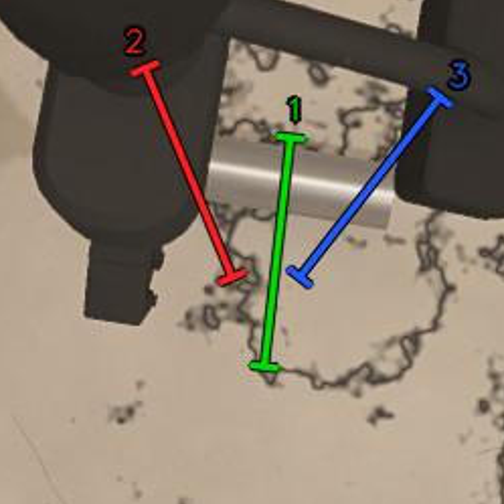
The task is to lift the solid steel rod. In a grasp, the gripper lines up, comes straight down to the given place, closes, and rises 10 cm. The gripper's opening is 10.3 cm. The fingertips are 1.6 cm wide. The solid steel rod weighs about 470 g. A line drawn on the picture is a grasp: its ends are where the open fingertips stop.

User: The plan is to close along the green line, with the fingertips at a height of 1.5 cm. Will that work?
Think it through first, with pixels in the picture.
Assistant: Open fingertips: [264, 366] and [290, 137]
Way in: clear.
The fingers overlap it by 1.5 cm from their tips.
Width at the pads: 2.8 cm
Once gripped, the pads press on it head-on.
Weight: about 470 g
Center of mass: [294, 181], 0.4 cm horizontally from the middle of where it's gripped
The pads can hold that.
Answer: Yes
